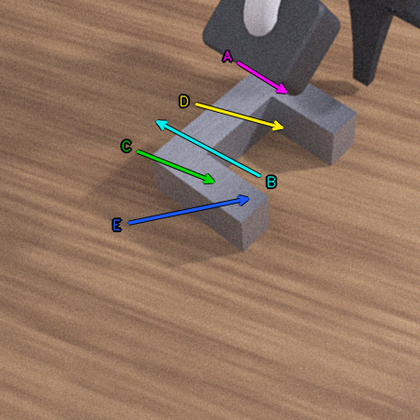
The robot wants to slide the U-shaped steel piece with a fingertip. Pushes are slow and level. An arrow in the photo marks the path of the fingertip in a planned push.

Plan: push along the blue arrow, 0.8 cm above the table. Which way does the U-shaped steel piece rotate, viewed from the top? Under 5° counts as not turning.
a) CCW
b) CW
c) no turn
a
